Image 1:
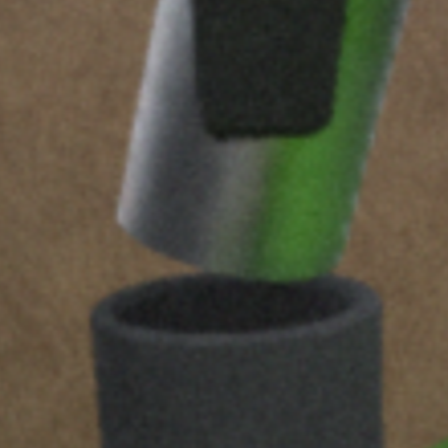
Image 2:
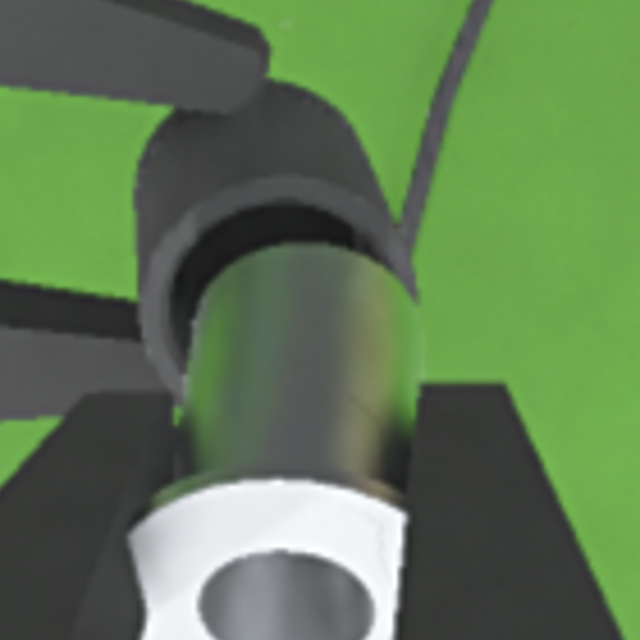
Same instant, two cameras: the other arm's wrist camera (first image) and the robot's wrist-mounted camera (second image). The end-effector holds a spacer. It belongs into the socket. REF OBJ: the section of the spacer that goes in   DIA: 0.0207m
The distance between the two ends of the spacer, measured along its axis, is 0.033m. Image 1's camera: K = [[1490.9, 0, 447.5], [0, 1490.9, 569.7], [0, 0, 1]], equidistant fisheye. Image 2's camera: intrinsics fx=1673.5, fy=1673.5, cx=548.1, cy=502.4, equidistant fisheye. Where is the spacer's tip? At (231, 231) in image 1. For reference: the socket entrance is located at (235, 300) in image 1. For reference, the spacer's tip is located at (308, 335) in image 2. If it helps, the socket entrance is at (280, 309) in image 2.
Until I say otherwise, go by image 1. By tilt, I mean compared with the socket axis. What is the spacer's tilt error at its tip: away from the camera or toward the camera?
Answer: The tip is off by 10° away from the camera.
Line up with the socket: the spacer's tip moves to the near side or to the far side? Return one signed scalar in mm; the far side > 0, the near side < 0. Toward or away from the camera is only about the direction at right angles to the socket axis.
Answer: -2
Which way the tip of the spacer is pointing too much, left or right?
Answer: It points too much to the left.
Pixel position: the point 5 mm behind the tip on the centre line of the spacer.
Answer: (242, 180)
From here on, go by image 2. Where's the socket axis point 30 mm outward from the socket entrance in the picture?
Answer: (319, 472)
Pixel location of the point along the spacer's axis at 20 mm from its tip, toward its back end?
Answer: (295, 491)
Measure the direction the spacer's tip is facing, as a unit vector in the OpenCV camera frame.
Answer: [-0.05, -0.71, 0.70]
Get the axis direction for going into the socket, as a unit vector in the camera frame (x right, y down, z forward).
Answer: [-0.24, -0.52, 0.82]
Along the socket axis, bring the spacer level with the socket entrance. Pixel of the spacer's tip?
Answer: (301, 308)
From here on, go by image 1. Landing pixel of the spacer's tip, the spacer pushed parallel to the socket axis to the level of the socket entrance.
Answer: (233, 294)
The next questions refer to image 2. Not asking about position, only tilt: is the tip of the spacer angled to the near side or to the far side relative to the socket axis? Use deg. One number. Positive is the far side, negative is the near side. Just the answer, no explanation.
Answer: -11
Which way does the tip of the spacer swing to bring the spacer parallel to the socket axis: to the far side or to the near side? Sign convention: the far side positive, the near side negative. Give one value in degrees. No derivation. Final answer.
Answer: 11
